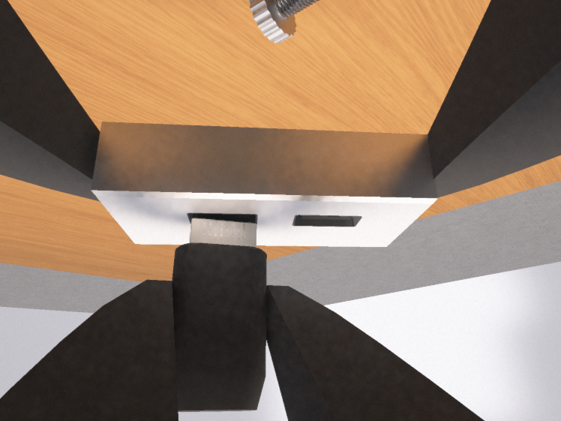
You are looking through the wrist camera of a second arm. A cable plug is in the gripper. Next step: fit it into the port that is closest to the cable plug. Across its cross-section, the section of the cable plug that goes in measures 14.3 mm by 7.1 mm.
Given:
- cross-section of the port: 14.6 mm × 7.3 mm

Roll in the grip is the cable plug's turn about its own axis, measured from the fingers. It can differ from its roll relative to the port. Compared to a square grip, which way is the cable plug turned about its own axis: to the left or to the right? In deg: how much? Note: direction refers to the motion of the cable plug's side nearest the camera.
Left, 4°

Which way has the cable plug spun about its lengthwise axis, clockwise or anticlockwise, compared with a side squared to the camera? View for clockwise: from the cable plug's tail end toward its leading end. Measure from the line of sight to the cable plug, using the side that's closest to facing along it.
Clockwise

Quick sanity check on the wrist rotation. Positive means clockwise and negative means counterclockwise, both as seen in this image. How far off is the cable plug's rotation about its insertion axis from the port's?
9°

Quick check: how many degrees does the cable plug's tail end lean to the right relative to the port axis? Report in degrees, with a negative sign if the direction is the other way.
-1

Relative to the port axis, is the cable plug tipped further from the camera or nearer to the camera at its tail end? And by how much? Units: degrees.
Nearer, 5°

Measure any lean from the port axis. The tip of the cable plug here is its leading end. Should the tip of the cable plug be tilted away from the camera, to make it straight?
No

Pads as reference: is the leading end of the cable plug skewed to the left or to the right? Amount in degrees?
Right, 1°

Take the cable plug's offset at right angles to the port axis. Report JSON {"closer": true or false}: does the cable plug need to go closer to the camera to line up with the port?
{"closer": true}

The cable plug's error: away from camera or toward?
Away from the camera.
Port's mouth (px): (223, 219)
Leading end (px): (223, 226)
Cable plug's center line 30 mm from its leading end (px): (215, 365)
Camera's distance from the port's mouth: 10.4 cm
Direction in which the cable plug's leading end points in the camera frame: [-0.02, -0.90, 0.44]
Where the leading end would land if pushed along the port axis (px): (223, 221)
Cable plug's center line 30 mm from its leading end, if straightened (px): (217, 366)
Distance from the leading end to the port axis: 1.9 mm
